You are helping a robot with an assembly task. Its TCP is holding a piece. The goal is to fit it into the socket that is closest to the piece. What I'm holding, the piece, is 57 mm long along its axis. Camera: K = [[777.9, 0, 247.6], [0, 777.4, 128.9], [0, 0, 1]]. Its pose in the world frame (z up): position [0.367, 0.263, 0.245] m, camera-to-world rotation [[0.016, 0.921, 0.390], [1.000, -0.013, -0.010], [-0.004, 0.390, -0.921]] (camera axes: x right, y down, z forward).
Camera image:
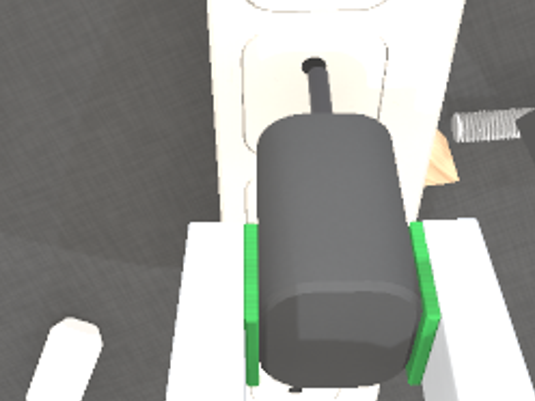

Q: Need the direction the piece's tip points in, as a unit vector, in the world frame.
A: [-0.38, 0.00, -0.93]

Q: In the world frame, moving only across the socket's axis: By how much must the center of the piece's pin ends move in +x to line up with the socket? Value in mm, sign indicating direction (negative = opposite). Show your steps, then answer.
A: Move right ≈ -0.7 mm, along [-0.10, 0.99, 0.04]
Move away from the camera ≈ 1.8 mm, along [0.92, 0.11, -0.38]
x: -0.7 × -0.1 + 1.8 × 0.92 = 1.7 mm
Final answer: +1.7

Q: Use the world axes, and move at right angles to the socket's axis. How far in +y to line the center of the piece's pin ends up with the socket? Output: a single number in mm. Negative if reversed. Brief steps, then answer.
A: Move right ≈ -0.7 mm, along [-0.10, 0.99, 0.04]
Move away from the camera ≈ 1.8 mm, along [0.92, 0.11, -0.38]
y: -0.7 × 0.99 + 1.8 × 0.11 = -0.5 mm
Final answer: -0.5

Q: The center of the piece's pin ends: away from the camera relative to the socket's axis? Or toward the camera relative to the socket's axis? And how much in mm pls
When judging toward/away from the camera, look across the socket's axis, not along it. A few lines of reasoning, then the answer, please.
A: Tip at (315, 106), socket at (312, 99)
Gap along the axis ≈ 4.2 mm
Pushed straight in, it lands at (314, 93)
Its miss has a component of 5.8 px toward the camera
Scale that way ≈ 3.29 px/mm
Offset = 5.8 / 3.29 = 1.8 mm
Final answer: 1.8 mm toward

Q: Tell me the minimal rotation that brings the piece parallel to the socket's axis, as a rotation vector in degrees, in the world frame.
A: [0, 0, 0]
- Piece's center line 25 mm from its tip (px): (323, 194)
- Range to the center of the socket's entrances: 17.4 cm
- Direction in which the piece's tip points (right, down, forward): [0.00, -0.71, 0.70]
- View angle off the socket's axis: 43°
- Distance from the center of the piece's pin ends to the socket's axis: 1.9 mm
